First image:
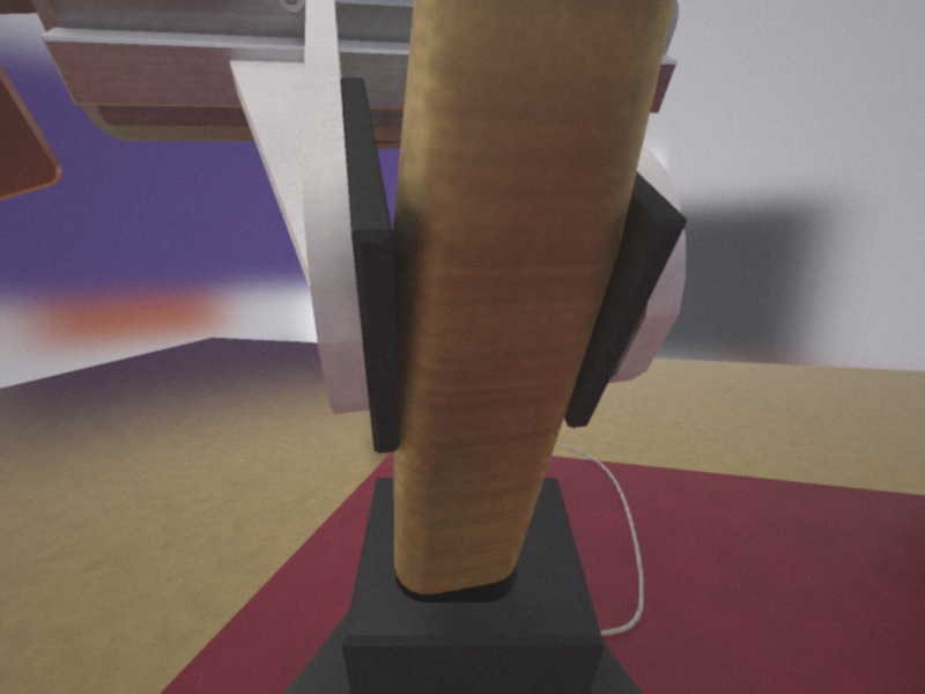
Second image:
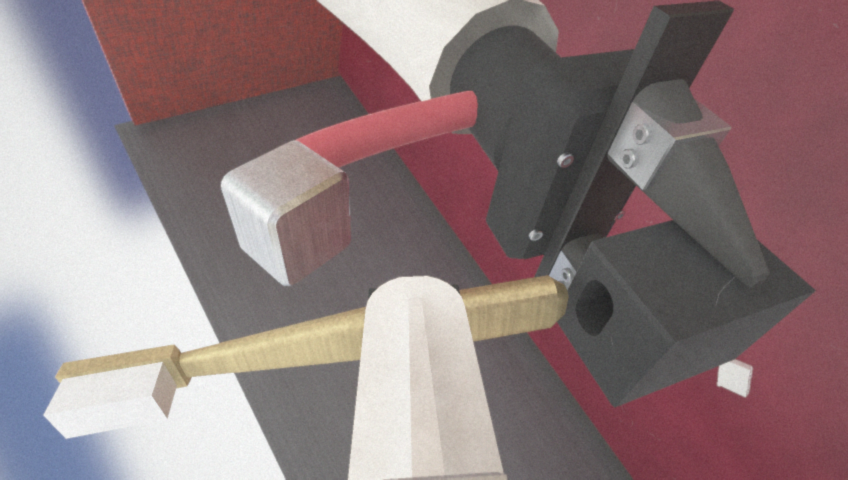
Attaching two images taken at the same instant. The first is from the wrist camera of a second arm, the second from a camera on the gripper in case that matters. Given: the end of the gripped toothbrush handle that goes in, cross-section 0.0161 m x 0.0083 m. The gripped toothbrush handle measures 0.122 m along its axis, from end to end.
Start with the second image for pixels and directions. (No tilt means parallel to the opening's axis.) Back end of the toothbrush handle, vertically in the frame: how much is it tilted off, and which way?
7°, up
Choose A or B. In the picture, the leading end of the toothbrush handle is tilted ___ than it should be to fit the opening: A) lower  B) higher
A
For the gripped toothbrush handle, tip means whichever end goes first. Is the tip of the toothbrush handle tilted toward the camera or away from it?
toward
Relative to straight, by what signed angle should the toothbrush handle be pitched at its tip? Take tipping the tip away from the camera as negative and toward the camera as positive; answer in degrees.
-8°
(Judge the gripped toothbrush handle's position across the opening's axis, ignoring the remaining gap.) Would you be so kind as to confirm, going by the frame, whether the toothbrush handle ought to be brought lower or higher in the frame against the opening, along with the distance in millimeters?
Lower, 5 mm
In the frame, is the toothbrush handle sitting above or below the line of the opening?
Above
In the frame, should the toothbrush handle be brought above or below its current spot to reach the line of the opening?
Below
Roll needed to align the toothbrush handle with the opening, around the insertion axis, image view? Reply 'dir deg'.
cw 12
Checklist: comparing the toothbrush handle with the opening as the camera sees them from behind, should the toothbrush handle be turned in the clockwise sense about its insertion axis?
Yes
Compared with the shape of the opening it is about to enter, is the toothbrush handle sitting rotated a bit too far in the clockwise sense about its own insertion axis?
No
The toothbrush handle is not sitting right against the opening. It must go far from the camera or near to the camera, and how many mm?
Near to the camera, by 2 mm.
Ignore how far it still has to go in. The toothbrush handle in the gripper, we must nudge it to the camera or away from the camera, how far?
To the camera, 2 mm.
